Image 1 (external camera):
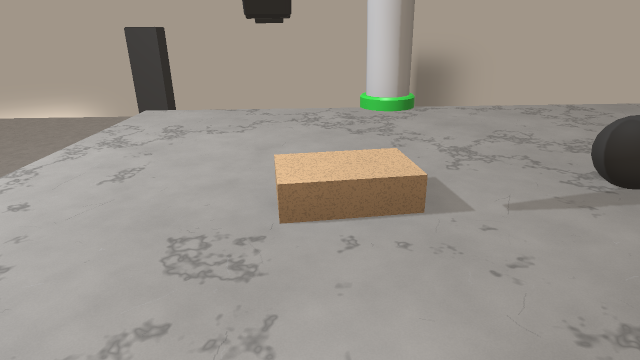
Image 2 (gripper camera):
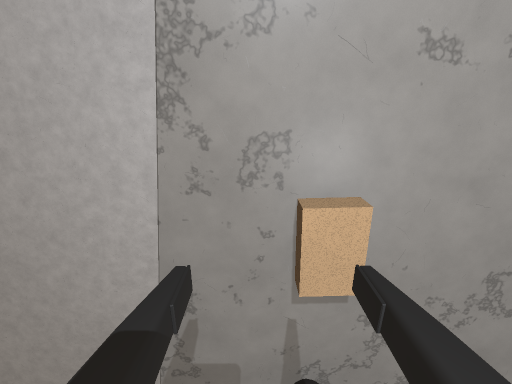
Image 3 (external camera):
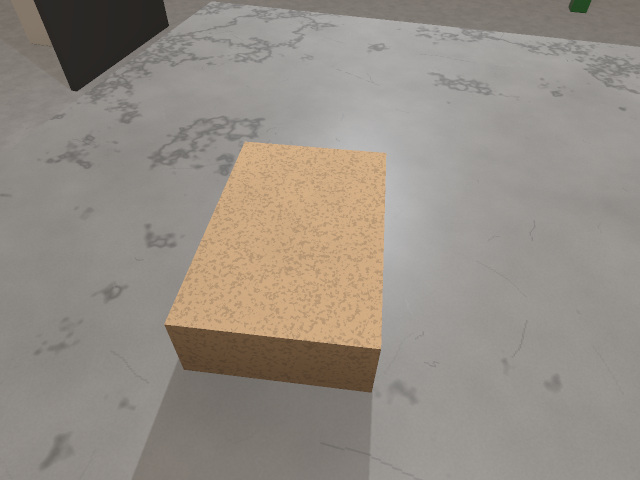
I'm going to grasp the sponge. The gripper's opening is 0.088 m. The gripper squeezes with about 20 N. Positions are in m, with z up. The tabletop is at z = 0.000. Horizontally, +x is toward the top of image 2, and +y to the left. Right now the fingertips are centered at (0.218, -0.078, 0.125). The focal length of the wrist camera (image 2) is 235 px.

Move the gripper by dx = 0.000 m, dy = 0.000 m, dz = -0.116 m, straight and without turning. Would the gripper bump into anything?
Yes

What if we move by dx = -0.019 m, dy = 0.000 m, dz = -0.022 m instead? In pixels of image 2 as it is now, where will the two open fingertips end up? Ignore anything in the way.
(202, 280) and (336, 279)

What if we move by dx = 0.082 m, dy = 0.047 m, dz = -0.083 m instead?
(148, 117) and (263, 118)
